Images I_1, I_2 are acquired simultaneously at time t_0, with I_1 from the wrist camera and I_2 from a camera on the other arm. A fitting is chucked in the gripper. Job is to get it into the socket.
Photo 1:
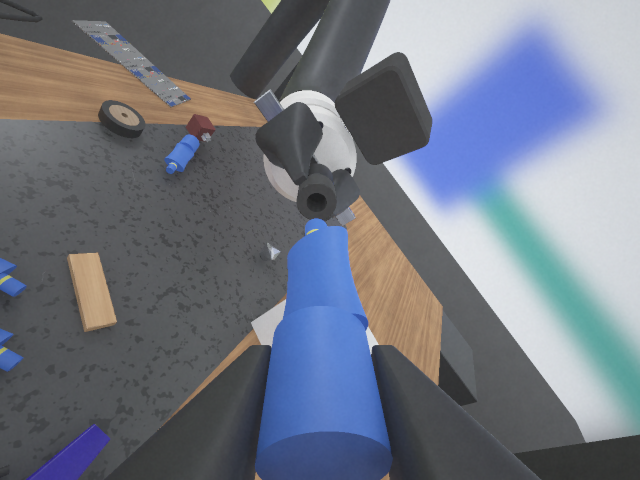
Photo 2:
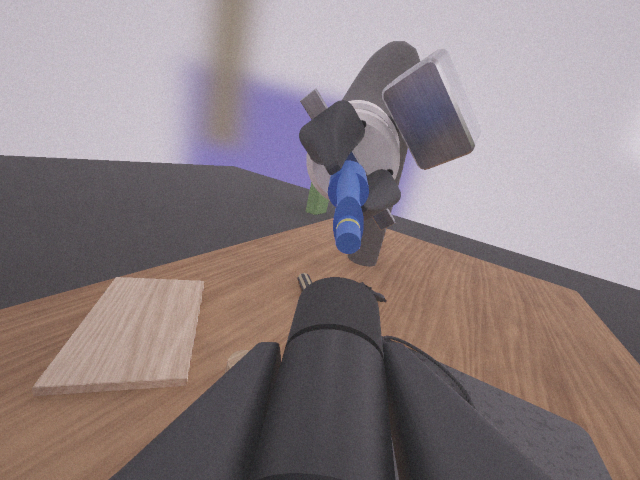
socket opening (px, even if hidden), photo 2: (337, 309)
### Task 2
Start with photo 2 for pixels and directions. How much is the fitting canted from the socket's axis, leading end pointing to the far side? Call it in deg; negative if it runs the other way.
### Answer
0
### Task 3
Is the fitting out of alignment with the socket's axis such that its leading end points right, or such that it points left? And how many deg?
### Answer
right, 2 degrees
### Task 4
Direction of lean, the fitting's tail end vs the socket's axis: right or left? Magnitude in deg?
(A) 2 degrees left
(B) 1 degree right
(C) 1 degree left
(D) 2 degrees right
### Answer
A
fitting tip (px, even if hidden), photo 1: (316, 228)
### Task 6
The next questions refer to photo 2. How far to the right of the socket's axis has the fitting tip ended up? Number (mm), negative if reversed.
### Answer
1
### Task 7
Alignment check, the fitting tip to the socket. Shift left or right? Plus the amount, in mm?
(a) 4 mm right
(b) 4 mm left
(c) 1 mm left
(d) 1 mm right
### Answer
c
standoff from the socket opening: 29 mm
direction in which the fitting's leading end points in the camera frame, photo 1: [-0.03, -0.50, 0.86]
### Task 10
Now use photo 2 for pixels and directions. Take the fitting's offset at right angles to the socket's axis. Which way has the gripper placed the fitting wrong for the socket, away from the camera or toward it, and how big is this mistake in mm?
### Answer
Toward the camera, 1 mm.
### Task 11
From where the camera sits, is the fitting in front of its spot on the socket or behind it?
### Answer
in front
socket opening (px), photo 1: (316, 202)
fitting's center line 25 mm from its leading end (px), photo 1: (317, 269)
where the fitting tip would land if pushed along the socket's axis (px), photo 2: (344, 306)
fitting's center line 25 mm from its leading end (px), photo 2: (348, 212)
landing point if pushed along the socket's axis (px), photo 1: (316, 199)
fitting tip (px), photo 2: (348, 243)
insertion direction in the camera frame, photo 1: [-0.01, -0.48, 0.88]
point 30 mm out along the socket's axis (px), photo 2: (343, 244)
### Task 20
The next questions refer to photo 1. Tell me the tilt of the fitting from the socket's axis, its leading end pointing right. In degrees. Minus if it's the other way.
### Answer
-1
